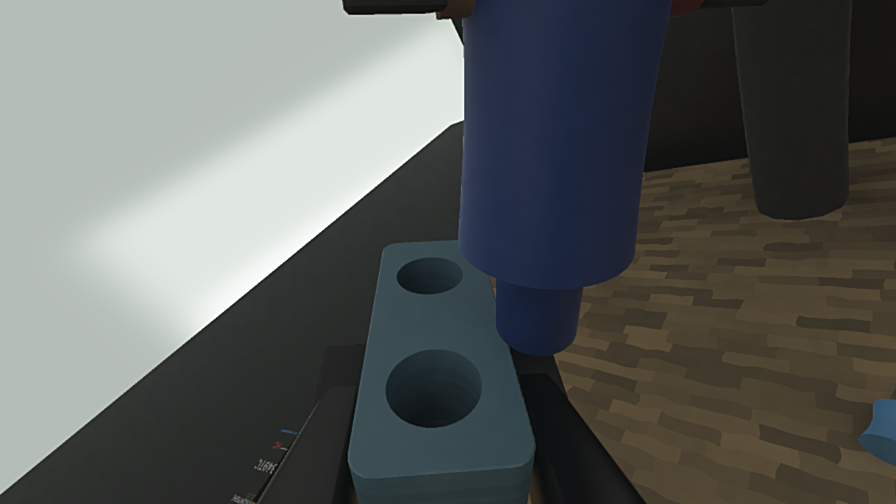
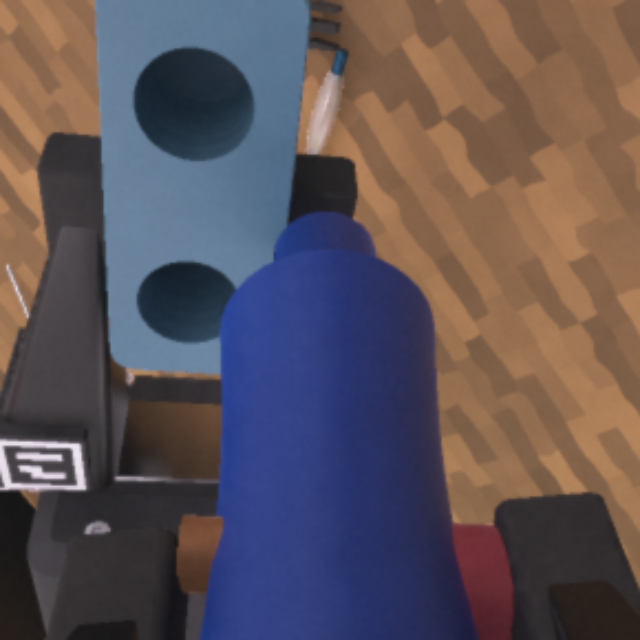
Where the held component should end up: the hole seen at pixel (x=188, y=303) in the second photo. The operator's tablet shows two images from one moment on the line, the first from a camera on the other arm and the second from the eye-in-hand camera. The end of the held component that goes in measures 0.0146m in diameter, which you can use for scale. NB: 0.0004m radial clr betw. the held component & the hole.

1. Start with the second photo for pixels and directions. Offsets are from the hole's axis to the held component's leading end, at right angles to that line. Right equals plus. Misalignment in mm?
19.8 mm
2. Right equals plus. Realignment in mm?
-19.8 mm
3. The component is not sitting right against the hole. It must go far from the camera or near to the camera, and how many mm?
Far from the camera, by 10.0 mm.
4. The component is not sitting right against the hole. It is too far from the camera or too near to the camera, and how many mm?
Too near to the camera, by 10.0 mm.
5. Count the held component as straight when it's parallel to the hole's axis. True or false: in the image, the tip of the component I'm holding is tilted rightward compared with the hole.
True
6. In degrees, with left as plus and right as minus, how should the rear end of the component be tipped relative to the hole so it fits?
-2°
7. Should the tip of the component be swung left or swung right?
It should be swung left.
